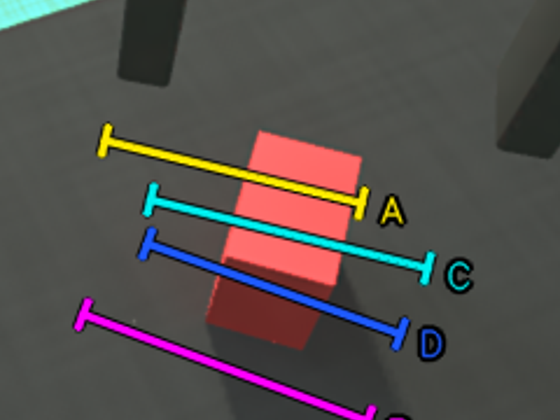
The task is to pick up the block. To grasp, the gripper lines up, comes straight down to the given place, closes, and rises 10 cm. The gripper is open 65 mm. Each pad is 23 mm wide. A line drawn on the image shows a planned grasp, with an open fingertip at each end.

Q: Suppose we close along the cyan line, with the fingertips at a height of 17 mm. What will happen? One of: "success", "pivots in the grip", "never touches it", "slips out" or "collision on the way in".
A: success
